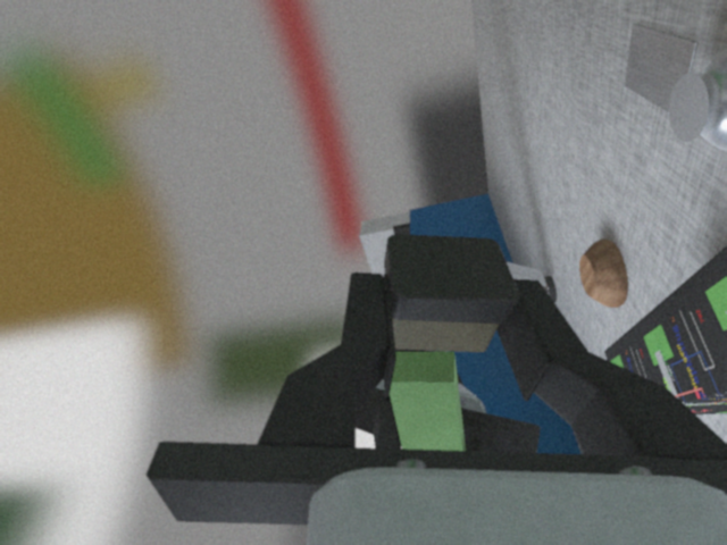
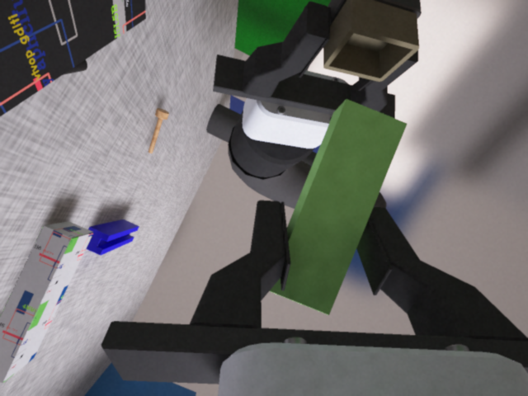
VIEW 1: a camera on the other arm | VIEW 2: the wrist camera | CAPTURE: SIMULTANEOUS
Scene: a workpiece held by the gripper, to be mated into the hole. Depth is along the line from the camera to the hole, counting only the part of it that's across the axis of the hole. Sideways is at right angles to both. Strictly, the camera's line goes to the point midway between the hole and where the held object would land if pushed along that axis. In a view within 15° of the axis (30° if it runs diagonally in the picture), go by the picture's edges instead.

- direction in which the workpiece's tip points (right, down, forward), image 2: [0.37, -0.93, -0.01]
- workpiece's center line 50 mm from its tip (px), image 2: (317, 240)
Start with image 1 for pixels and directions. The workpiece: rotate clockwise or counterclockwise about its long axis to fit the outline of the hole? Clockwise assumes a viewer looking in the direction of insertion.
clockwise
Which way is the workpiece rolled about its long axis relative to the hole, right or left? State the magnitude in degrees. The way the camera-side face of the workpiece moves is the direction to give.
left, 12 degrees
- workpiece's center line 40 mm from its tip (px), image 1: (433, 439)
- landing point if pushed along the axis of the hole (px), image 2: (365, 56)
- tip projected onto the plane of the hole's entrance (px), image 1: (436, 320)
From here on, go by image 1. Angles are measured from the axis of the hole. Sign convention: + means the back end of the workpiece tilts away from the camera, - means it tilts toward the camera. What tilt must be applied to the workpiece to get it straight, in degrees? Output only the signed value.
+10
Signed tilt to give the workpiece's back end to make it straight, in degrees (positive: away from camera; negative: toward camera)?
+10°
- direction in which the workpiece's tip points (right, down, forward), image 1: [-0.21, -0.87, -0.45]
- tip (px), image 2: (367, 117)
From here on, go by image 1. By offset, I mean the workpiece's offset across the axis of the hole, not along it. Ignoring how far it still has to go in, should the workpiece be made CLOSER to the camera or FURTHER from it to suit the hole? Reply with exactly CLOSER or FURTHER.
CLOSER
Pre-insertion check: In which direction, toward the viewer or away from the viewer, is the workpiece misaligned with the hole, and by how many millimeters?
Away from the viewer, 0.8 mm
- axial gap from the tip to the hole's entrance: 26.4 mm
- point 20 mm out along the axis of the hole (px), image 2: (370, 103)
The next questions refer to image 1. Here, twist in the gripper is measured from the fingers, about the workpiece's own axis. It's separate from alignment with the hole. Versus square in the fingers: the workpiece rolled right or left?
left
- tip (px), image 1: (421, 366)
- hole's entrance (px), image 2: (368, 58)
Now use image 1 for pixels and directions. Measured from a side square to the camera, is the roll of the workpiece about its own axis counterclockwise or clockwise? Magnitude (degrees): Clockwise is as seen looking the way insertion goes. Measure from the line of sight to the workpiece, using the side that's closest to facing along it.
counterclockwise, 11 degrees
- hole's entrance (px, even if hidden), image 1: (431, 320)
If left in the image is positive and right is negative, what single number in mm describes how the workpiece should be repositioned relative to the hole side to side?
+1.3 mm
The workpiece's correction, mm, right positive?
-1.3 mm
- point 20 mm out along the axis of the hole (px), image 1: (420, 356)
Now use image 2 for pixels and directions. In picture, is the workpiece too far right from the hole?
No
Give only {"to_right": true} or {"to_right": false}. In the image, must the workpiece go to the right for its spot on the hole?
{"to_right": true}
